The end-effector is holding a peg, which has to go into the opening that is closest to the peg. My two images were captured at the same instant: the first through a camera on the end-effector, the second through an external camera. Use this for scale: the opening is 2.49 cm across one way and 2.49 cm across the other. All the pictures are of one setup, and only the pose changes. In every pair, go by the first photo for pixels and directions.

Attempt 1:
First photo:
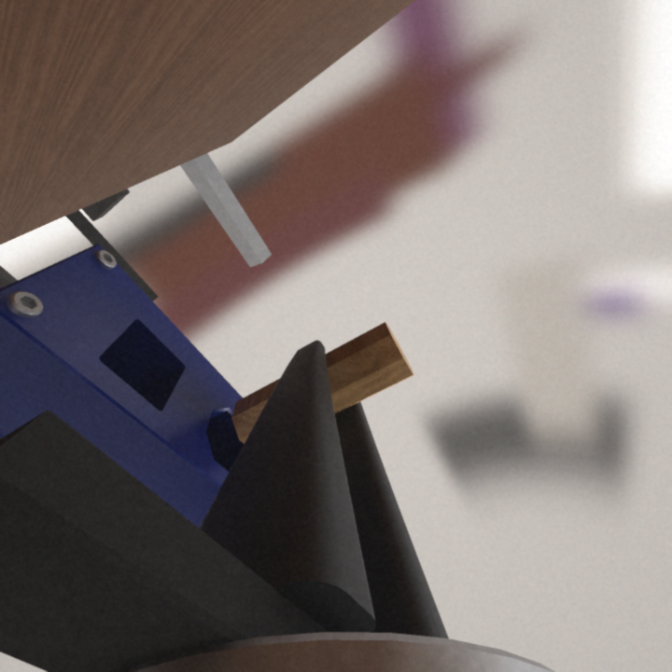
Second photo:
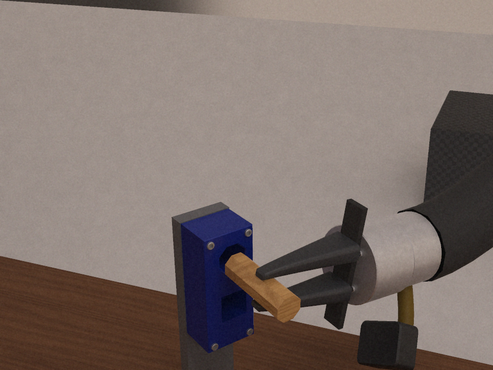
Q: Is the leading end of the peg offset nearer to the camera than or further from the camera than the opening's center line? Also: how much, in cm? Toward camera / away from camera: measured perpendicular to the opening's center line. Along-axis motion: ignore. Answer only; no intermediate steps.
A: 0.26 cm further

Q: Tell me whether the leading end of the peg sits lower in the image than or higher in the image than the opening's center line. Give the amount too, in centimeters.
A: 0.19 cm higher

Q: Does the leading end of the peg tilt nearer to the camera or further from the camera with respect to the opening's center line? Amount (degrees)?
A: 3 degrees further
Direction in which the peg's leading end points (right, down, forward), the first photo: [-0.86, 0.47, 0.20]

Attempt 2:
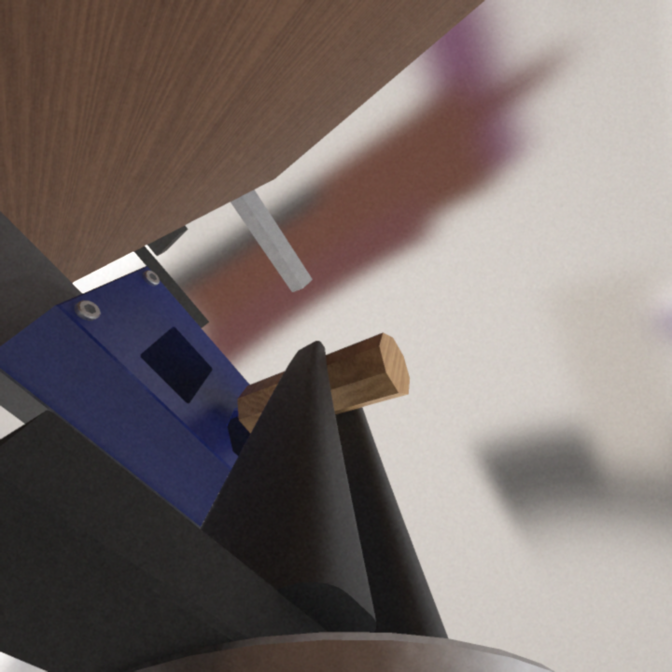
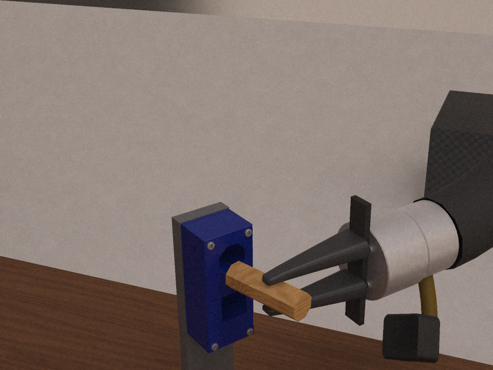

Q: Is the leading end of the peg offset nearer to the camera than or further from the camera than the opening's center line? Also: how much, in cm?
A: 0.04 cm nearer

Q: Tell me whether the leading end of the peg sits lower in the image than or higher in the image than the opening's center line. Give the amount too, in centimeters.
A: 0.94 cm higher

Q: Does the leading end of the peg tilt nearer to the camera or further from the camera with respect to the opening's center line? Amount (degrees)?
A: 13 degrees further
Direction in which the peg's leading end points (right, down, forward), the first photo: [-0.82, 0.34, 0.46]

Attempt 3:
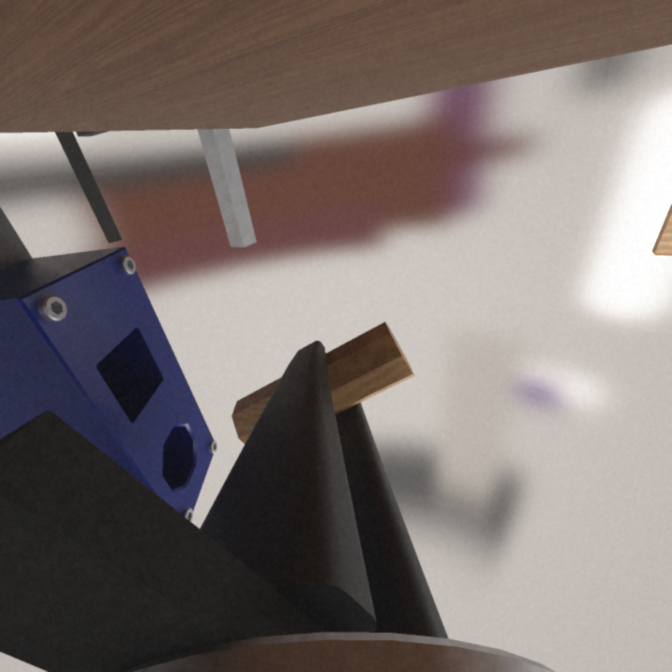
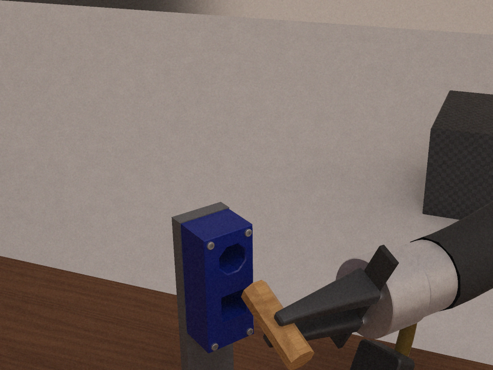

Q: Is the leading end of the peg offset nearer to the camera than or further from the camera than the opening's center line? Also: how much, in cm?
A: 0.64 cm nearer

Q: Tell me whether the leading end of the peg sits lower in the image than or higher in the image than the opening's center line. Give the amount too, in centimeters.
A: 0.94 cm higher

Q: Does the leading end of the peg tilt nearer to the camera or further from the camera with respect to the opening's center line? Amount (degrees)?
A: 17 degrees further
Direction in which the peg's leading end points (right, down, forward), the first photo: [-0.86, 0.47, 0.20]

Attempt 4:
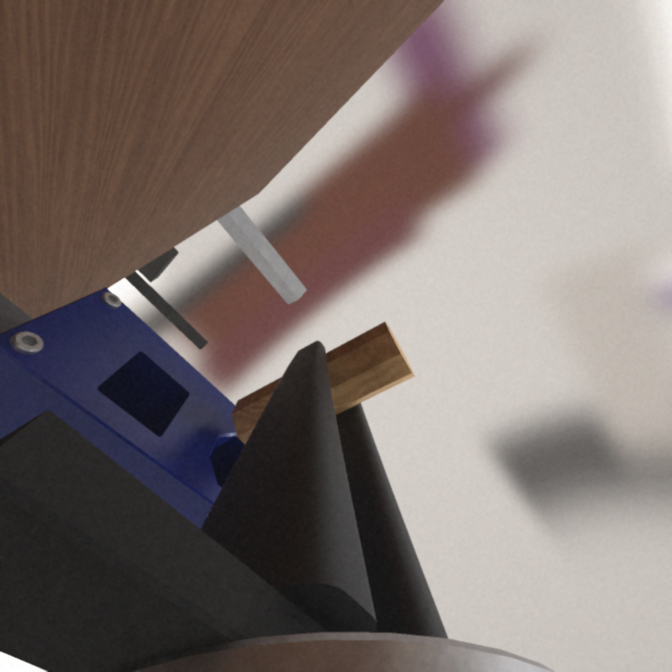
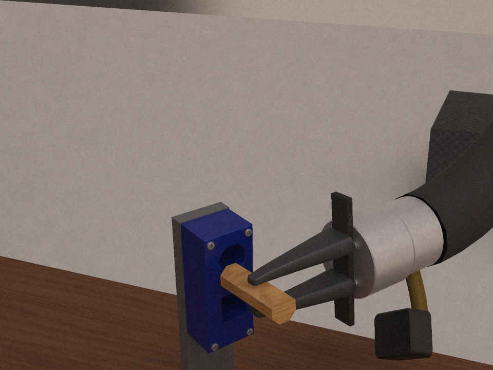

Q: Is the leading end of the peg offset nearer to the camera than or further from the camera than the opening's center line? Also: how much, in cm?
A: 0.38 cm further

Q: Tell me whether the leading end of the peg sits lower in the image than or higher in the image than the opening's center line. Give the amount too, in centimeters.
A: 1.09 cm higher

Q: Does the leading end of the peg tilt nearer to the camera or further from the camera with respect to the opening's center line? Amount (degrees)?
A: 3 degrees nearer
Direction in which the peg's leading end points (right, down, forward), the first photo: [-0.86, 0.47, 0.20]

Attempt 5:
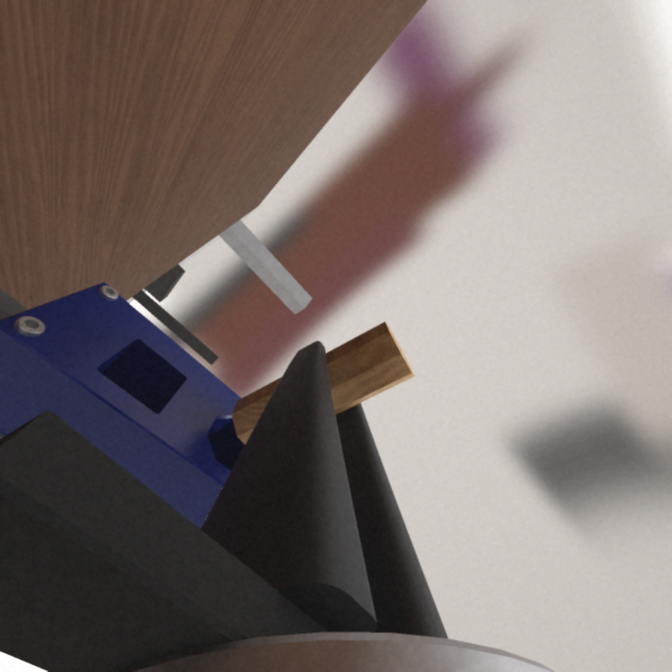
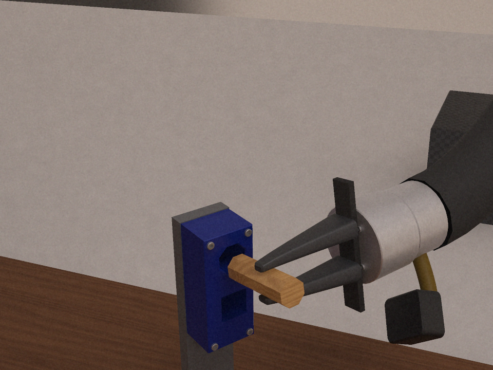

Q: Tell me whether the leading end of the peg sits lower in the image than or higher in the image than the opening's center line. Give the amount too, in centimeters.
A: 0.24 cm higher

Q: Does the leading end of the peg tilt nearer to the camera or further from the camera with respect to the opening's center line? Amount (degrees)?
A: 3 degrees nearer
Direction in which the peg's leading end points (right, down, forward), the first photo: [-0.86, 0.47, 0.20]

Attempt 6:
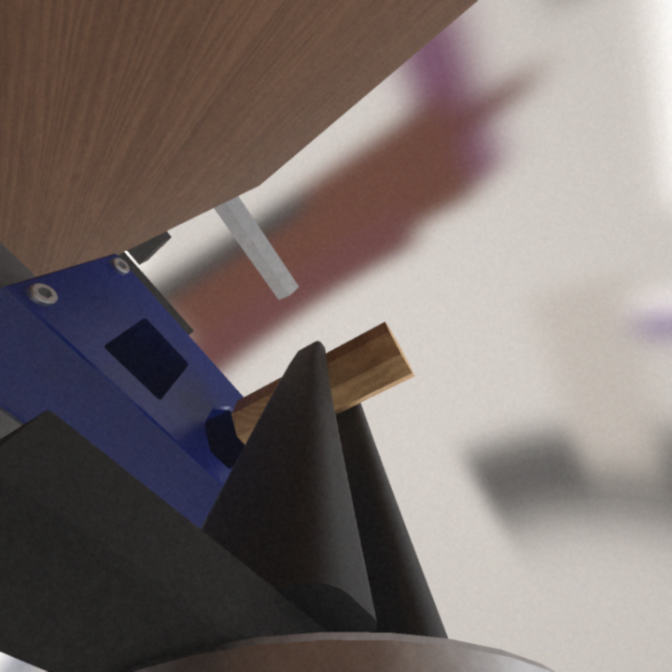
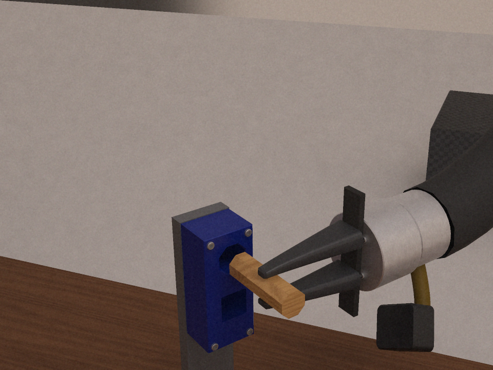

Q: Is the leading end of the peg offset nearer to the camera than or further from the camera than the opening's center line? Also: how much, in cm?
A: 0.00 cm

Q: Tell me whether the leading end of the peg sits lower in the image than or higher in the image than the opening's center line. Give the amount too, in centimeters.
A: 0.00 cm

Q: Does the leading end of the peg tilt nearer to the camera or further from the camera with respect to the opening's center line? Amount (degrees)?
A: 0 degrees
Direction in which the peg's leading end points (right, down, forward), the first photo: [-0.86, 0.47, 0.20]
